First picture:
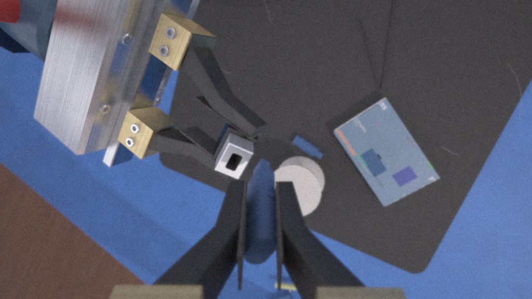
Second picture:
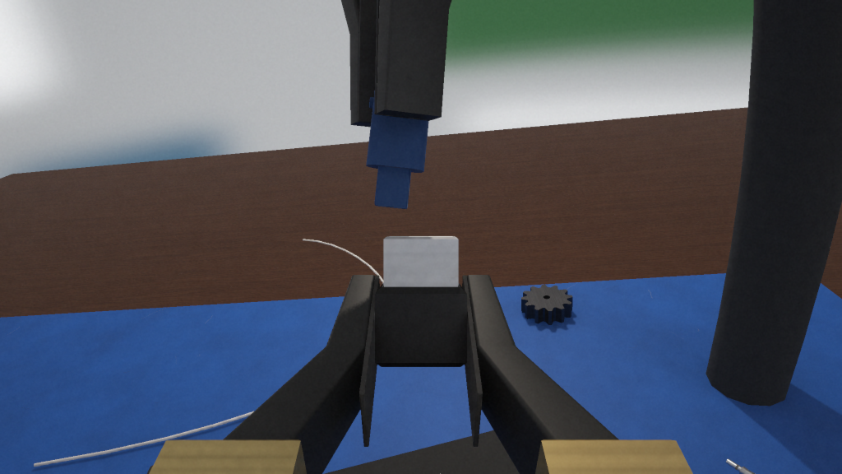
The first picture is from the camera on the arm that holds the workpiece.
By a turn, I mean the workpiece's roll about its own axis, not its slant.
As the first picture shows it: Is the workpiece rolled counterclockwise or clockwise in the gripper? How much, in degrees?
clockwise, 28°
